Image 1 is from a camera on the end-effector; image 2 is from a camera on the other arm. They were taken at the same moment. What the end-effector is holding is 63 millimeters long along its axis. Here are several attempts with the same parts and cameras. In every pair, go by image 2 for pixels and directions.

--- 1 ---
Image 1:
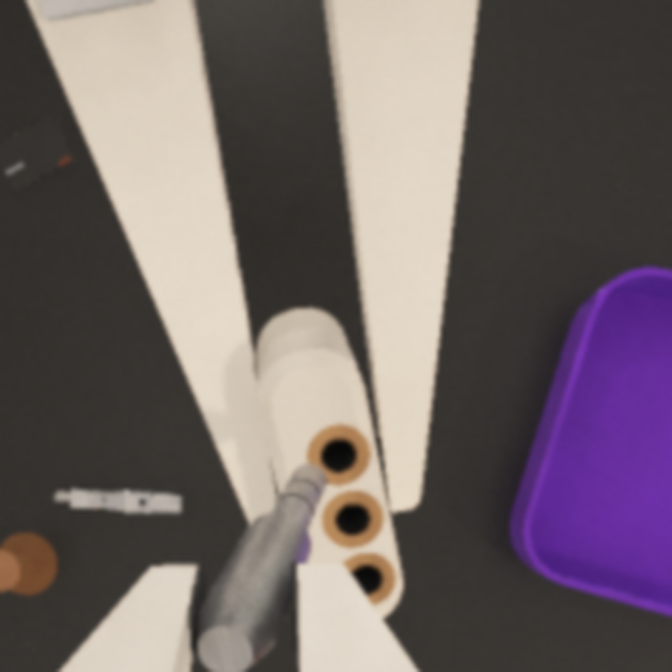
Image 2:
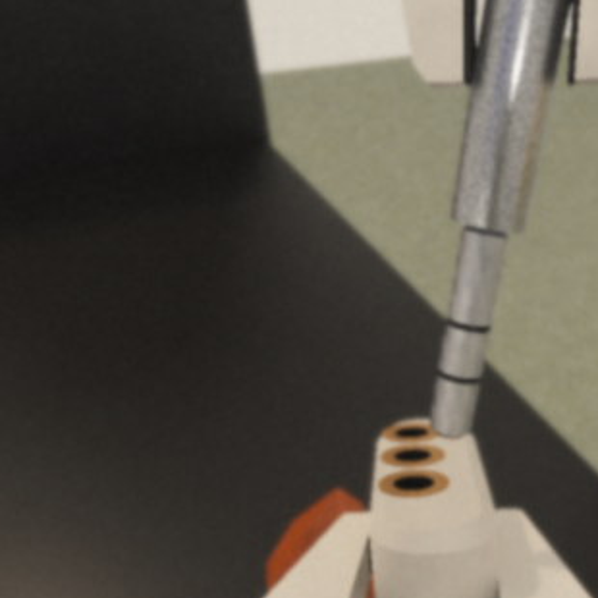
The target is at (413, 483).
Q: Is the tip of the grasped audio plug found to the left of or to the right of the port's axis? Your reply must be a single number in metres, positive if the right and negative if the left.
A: +0.0058
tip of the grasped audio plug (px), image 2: (448, 433)
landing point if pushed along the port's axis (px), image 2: (450, 480)

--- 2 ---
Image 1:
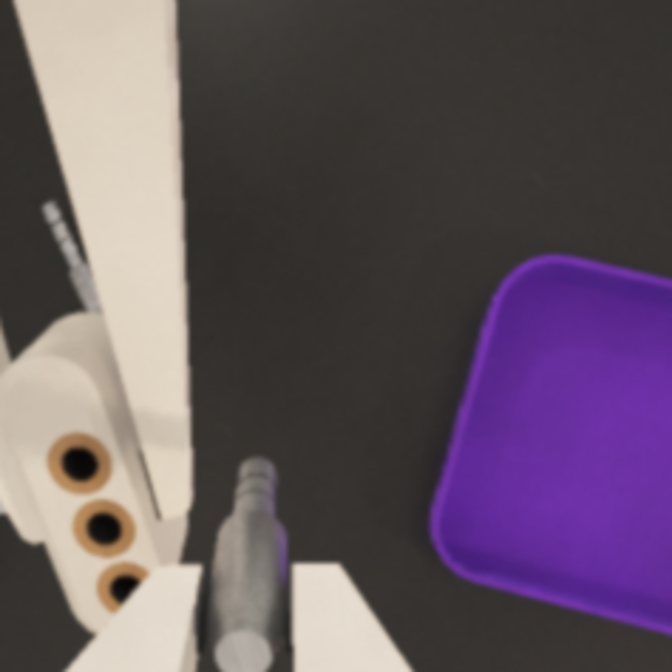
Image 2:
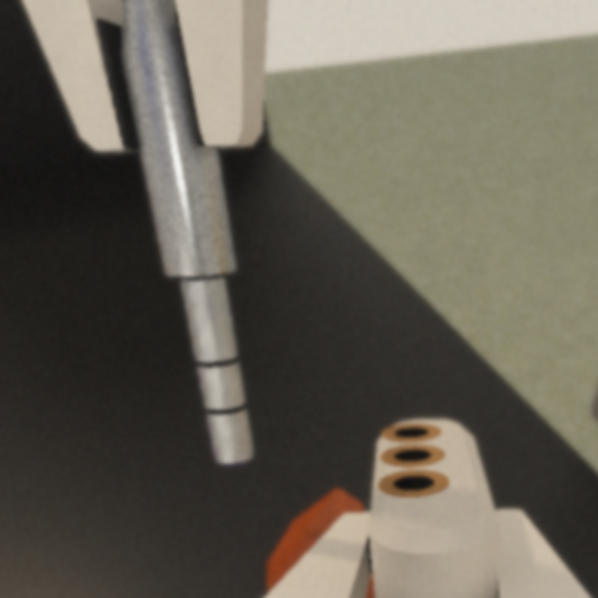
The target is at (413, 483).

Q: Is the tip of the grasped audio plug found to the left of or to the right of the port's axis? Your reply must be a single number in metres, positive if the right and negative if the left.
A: -0.0282
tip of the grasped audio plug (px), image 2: (235, 461)
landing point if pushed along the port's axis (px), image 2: (237, 471)

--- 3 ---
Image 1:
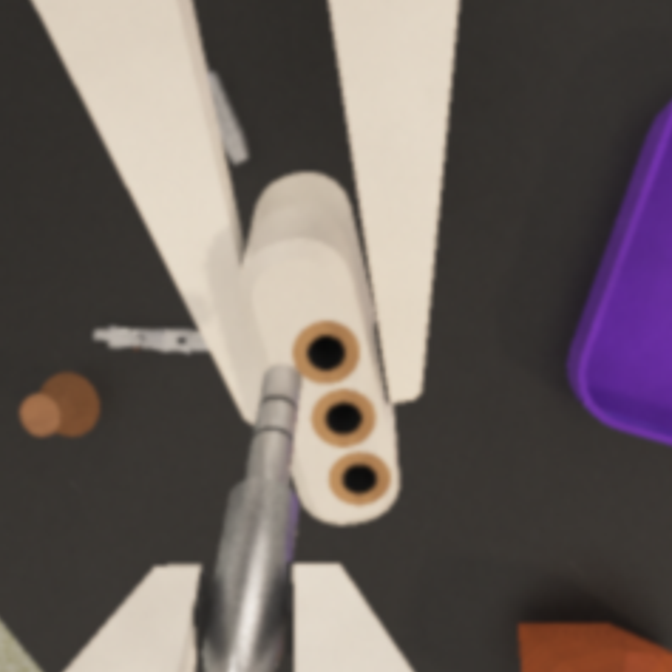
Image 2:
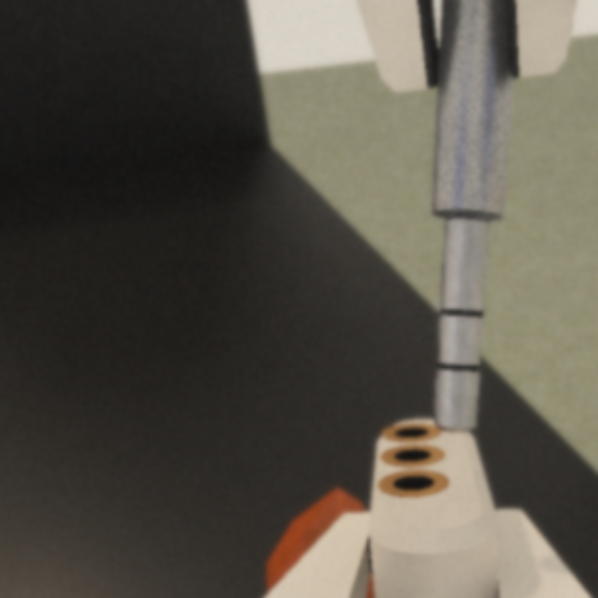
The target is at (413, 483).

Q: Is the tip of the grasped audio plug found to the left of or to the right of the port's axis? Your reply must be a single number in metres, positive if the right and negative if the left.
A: +0.0067
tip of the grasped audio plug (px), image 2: (454, 430)
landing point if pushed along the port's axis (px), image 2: (456, 485)
